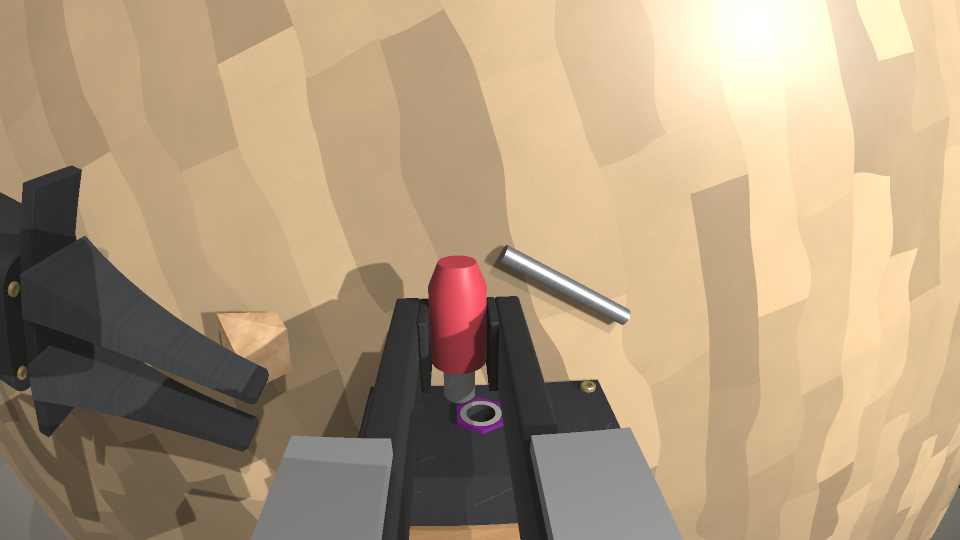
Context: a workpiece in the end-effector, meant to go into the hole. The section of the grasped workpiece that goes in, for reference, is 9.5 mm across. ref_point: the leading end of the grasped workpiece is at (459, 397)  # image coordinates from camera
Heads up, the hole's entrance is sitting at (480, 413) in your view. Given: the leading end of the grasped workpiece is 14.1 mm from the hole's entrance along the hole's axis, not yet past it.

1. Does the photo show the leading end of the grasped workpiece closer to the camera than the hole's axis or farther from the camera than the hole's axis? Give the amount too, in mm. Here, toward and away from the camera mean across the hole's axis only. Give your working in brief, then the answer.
Tip at (459, 397), hole at (480, 413)
Gap along the axis ≈ 14.1 mm
Pushed straight in, it lands at (460, 431)
Its miss has a component of 18.4 px closer to the camera
Scale that way ≈ 1.83 px/mm
Offset = 18.4 / 1.83 = 10.1 mm
Final answer: 10.1 mm closer
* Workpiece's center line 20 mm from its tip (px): (458, 341)
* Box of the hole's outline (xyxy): [466, 404, 495, 422]
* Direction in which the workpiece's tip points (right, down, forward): [0.00, 0.94, 0.35]
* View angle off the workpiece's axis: 54 deg
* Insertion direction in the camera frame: [0.00, 0.94, 0.35]
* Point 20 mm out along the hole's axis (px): (480, 364)
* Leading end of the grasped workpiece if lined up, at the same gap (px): (480, 379)
